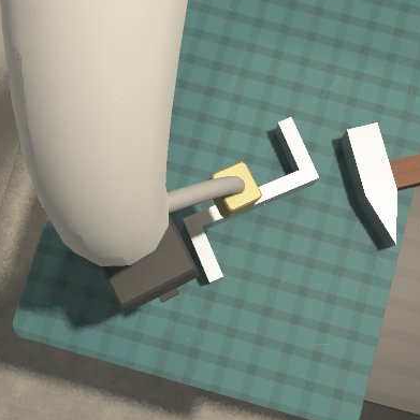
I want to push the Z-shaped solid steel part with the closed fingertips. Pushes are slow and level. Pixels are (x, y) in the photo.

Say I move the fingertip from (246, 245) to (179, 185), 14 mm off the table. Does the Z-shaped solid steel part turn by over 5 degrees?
Yes
